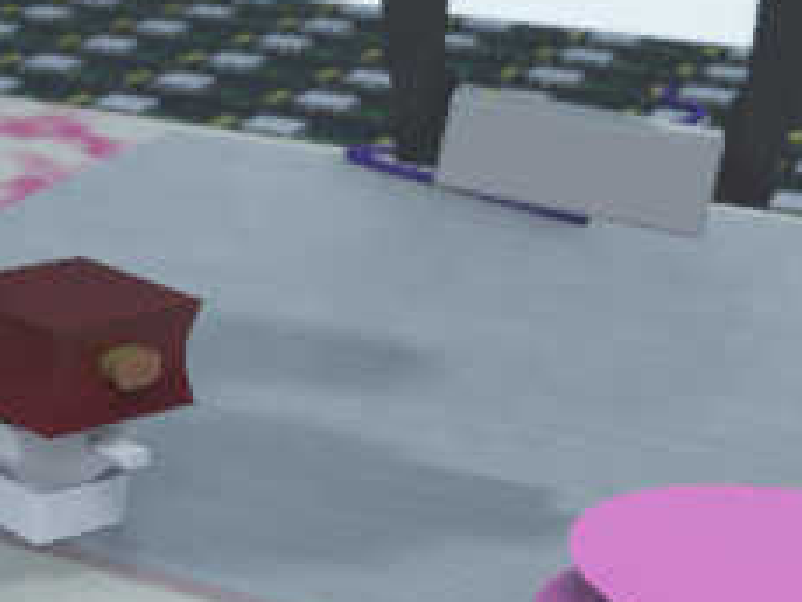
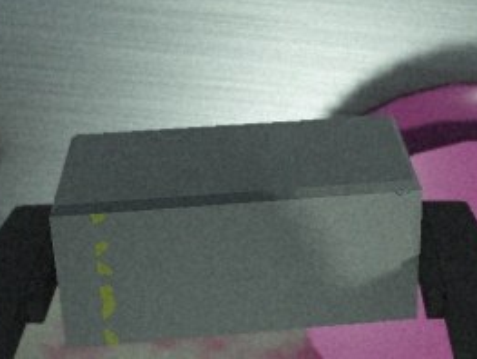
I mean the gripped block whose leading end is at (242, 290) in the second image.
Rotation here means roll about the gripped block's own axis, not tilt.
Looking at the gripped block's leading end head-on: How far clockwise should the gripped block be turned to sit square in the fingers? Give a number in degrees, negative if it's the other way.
-4.8

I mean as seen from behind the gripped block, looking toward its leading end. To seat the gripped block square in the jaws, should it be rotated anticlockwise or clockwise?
clockwise

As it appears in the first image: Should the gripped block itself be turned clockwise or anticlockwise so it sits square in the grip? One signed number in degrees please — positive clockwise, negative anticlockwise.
-4.8

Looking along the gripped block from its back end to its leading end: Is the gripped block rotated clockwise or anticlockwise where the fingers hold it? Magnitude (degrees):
4.8 degrees anticlockwise

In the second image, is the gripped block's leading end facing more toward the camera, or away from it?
away
